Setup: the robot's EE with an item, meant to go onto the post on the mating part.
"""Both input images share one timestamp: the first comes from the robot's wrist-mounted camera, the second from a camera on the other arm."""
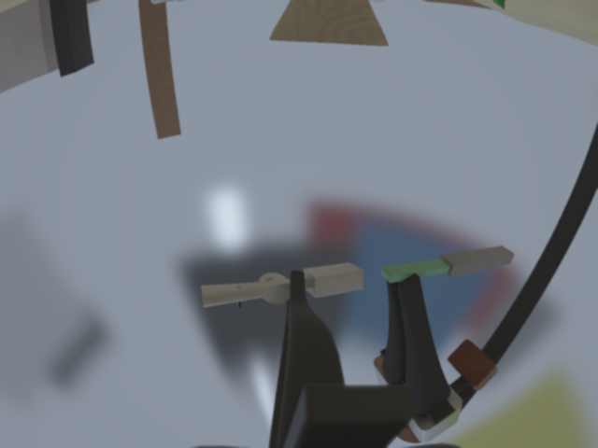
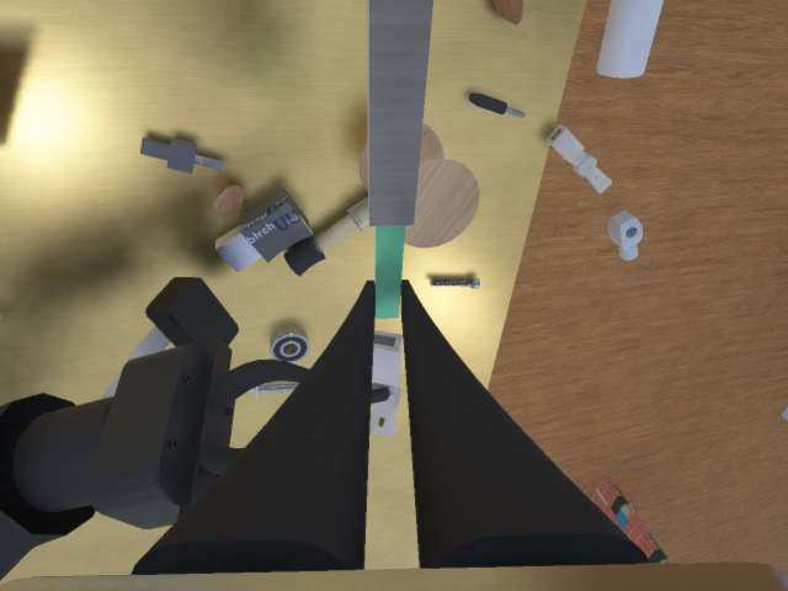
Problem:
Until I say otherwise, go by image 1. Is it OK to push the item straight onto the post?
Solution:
No. Swing the item's rear end 3° toward the top of the picture and 3° to the near side, pivoting on its leading end. Roll it 17° clockwise, as seen from its rear end. Move the item 1.5 mm toward the bottom of the picture and 1.8 mm to the far side. Then push it straight on.

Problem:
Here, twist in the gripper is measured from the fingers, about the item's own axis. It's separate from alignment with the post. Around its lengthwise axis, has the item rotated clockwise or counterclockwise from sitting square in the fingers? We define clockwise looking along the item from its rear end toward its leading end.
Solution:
Counterclockwise

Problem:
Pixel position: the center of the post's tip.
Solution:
[384, 274]

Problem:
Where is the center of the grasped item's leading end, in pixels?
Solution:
[356, 275]

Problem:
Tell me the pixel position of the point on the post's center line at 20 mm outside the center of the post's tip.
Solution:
[353, 278]

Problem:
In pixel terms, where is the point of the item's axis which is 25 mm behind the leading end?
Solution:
[309, 282]

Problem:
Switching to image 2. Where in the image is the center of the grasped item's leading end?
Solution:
[383, 340]

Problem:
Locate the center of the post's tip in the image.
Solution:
[386, 315]

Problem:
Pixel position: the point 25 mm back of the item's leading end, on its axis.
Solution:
[383, 375]

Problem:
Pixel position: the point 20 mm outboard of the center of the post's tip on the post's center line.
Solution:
[385, 345]

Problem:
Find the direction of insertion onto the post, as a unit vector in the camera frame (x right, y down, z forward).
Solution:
[0.04, -0.66, -0.75]

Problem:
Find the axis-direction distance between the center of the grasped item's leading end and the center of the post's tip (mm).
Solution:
19.2

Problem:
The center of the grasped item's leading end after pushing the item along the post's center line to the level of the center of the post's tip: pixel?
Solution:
[384, 311]

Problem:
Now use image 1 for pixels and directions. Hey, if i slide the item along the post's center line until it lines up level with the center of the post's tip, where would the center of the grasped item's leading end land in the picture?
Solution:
[386, 271]
